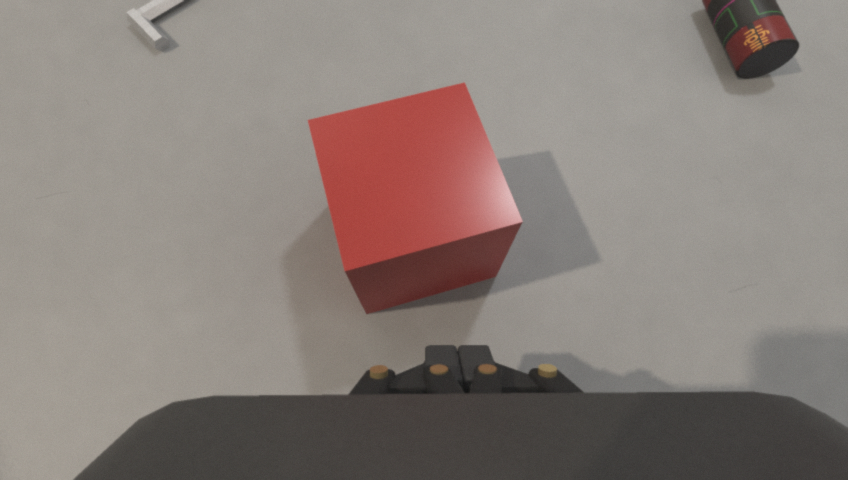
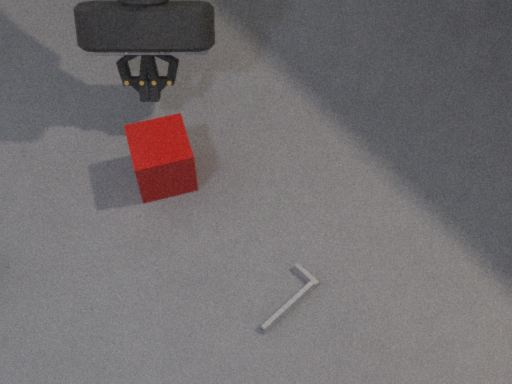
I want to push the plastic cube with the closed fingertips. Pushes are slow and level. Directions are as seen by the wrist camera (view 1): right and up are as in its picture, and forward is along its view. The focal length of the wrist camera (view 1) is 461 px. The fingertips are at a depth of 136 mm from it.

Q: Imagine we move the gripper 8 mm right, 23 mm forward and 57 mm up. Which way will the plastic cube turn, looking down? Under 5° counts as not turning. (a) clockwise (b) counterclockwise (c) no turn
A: b

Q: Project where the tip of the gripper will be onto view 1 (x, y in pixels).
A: (474, 184)

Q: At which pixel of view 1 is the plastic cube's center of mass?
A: (412, 206)

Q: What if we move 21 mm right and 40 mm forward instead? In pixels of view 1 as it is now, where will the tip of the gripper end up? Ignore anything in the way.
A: (504, 338)

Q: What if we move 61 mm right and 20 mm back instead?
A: (704, 391)

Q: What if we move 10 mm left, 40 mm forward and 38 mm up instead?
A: (424, 239)

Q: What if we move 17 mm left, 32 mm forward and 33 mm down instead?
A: (403, 434)

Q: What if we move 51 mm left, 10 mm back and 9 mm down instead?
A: (271, 413)

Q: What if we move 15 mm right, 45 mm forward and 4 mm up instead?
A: (486, 326)
